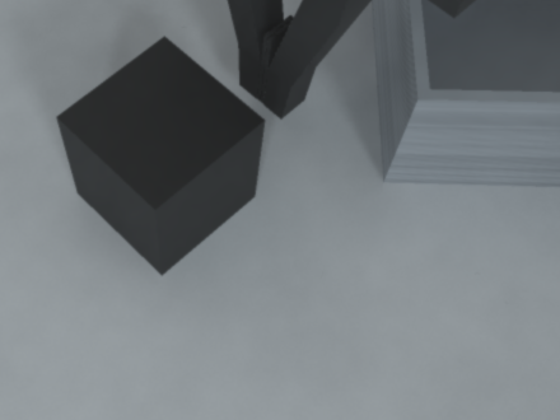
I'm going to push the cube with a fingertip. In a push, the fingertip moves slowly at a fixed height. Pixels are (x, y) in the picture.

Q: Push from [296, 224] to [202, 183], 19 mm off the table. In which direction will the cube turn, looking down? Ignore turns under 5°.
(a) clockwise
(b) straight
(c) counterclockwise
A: b
